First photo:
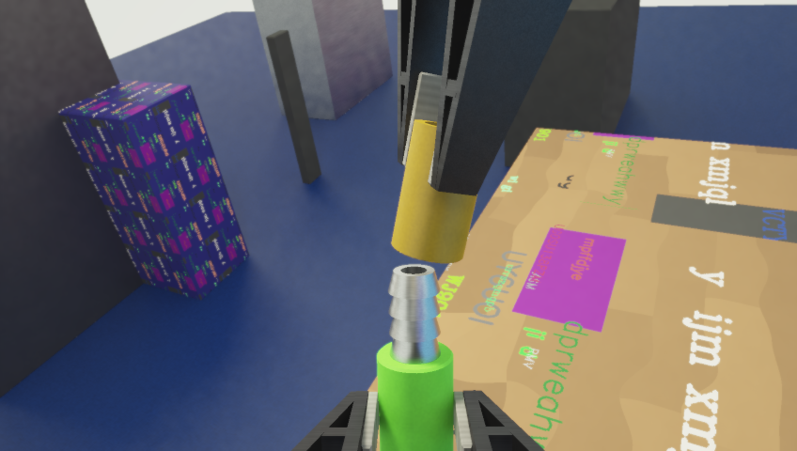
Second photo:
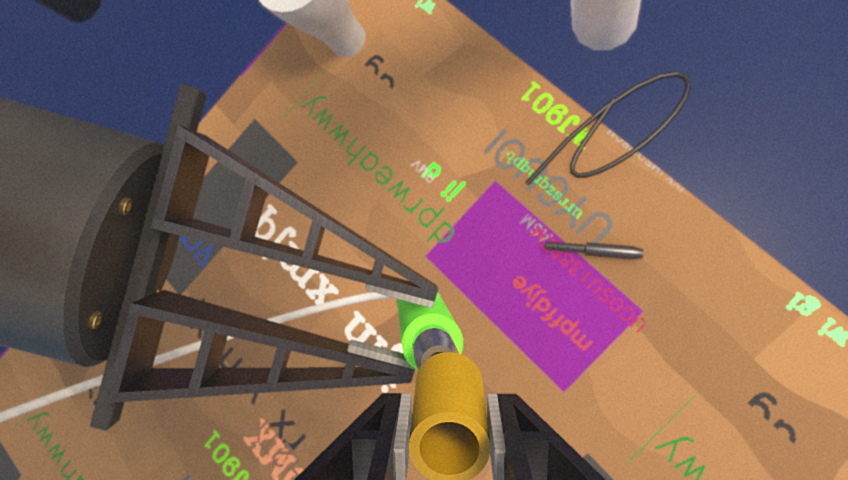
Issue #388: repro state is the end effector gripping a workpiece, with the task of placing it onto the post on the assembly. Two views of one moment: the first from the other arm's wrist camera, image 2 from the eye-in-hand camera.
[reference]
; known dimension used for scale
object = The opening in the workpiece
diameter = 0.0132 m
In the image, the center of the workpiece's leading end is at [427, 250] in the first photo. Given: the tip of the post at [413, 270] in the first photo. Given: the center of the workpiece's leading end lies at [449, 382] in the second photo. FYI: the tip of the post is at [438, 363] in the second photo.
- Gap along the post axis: 4 mm
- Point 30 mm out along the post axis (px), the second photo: [450, 399]
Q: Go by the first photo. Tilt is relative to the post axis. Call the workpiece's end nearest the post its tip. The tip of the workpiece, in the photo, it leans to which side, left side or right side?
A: left
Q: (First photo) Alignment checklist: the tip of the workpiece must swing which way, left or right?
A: right
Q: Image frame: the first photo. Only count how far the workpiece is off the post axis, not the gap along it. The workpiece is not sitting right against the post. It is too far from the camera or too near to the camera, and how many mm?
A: Too far from the camera, by 4 mm.
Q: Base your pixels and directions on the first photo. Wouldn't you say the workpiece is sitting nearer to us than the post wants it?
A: No
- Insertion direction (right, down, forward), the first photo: [0.02, 0.98, 0.21]
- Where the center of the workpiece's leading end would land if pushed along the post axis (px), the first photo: [427, 265]
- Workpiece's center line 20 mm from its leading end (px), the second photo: [449, 422]
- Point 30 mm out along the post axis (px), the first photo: [411, 145]
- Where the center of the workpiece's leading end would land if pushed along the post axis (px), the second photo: [447, 377]
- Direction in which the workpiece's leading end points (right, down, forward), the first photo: [-0.18, 0.95, 0.26]
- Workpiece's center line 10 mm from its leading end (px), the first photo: [435, 211]
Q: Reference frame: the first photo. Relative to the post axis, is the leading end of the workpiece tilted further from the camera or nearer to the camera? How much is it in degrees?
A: 3° further
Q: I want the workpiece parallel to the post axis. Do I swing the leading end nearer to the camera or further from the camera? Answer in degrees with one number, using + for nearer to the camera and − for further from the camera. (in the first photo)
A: 3
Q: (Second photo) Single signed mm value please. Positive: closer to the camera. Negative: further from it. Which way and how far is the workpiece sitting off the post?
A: -5
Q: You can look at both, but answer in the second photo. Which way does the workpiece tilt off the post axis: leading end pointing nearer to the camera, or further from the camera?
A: Nearer
